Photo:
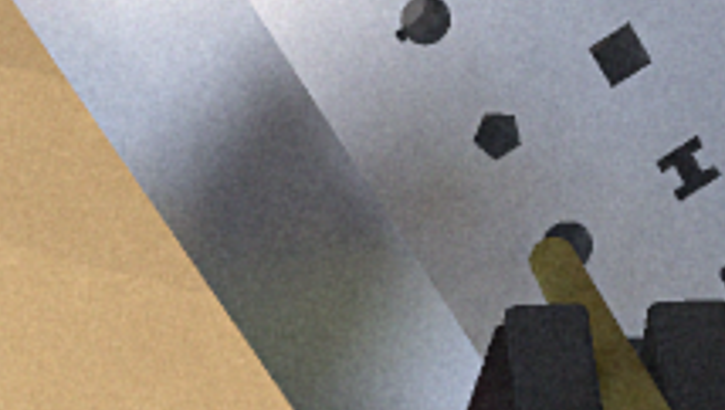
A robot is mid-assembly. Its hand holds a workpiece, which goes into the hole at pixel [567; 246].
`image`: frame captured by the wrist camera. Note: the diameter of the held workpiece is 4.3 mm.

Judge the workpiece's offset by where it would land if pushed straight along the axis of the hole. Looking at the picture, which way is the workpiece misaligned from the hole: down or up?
Up
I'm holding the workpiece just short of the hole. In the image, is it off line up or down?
up
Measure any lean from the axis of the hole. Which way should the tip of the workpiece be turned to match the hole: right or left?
Left
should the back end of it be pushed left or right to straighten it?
right
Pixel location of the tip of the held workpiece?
(552, 260)
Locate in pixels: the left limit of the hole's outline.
(541, 247)
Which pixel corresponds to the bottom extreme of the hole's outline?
(566, 272)
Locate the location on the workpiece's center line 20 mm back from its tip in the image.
(581, 314)
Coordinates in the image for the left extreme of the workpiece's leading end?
(529, 259)
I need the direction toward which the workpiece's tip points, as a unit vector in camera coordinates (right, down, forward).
[0.01, -0.28, 0.96]
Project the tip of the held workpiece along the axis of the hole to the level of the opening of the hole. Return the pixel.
(510, 214)
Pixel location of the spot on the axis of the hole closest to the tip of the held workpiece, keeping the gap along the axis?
(615, 295)
